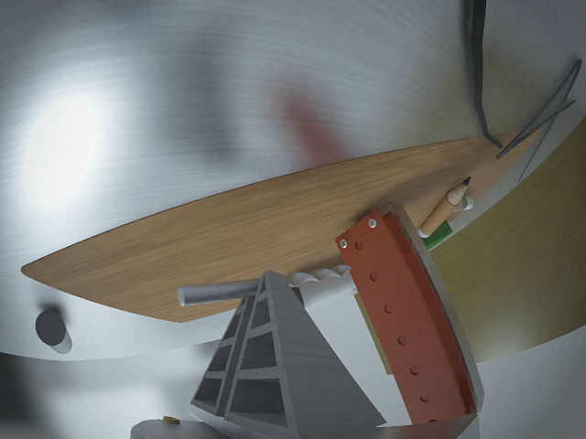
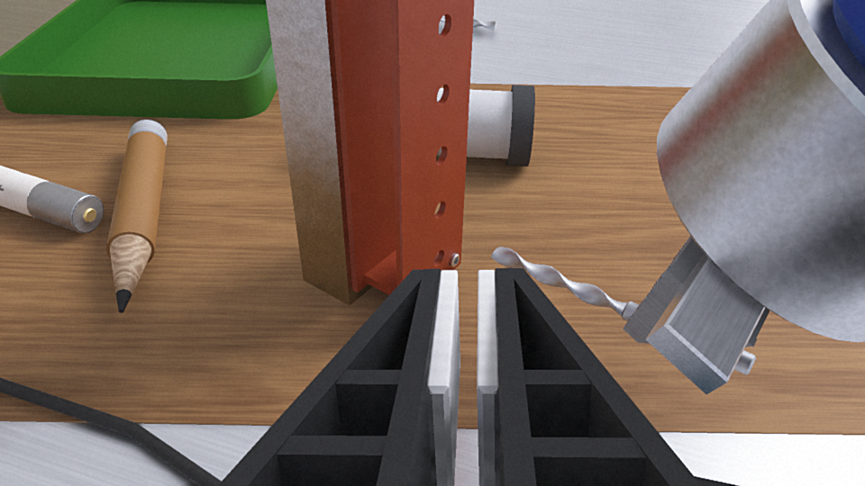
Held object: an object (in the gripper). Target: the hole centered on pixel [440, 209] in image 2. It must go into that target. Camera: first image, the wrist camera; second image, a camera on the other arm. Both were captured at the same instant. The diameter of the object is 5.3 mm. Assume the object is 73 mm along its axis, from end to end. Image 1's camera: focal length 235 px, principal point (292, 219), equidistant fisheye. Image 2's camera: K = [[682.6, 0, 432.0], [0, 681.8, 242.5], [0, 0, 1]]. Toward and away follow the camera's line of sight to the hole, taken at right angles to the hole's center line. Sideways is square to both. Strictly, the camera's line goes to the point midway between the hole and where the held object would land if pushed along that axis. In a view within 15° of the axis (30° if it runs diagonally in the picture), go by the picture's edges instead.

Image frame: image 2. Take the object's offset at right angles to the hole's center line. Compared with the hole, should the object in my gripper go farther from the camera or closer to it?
It should go closer to the camera.
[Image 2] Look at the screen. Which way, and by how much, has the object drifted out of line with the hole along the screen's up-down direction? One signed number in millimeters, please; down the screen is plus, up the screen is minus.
+4.9 mm
